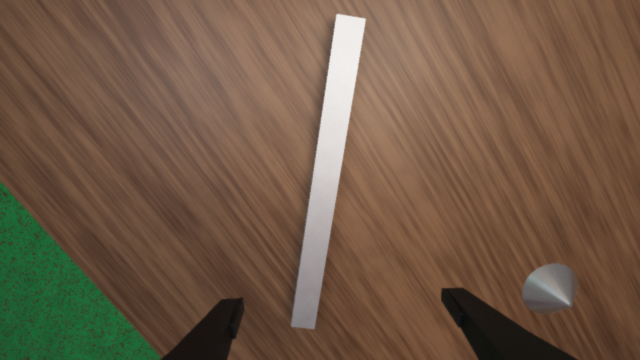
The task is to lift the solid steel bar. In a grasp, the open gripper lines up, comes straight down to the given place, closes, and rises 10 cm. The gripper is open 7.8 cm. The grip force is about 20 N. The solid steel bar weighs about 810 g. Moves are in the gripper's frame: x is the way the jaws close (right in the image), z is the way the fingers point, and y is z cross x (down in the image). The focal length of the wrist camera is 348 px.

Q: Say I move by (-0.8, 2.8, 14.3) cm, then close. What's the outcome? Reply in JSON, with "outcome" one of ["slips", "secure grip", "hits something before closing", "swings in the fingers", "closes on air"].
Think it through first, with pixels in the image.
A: Open fingertips: (269, 233) and (365, 229)
Their height above the table: 2.7 cm
Way in: clear.
Between the pads: nothing. They close 0.8 cm short of it.
Answer: {"outcome": "closes on air"}

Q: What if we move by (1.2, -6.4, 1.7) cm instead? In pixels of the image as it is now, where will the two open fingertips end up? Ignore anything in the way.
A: (268, 135) and (462, 127)

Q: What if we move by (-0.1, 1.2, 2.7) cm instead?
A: (255, 292) and (417, 284)

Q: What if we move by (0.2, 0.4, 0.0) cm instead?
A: (249, 311) and (444, 302)

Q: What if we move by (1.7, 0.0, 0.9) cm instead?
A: (288, 288) and (473, 279)
